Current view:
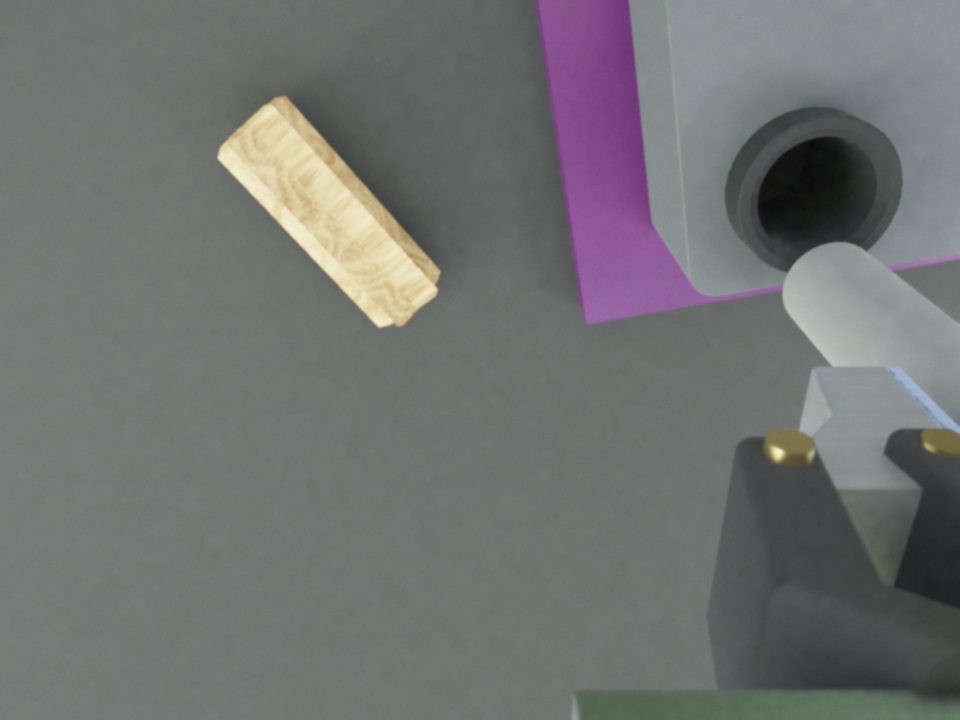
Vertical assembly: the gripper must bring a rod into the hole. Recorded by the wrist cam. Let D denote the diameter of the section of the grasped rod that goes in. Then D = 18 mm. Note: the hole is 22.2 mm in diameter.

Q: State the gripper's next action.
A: Shift the rod 4.4 mm left and 16.9 mm up in the image. Then slide it straight in.

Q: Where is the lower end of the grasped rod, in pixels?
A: (829, 286)

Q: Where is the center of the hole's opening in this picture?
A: (820, 199)

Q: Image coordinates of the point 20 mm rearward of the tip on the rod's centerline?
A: (873, 329)

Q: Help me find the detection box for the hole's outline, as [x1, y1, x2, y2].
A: [760, 138, 880, 255]

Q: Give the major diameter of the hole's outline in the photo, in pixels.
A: 130

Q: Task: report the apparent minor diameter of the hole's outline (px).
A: 107

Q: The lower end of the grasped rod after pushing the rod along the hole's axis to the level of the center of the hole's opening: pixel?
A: (826, 283)

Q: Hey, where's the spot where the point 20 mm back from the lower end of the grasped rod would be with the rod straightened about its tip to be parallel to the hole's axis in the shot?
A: (875, 329)
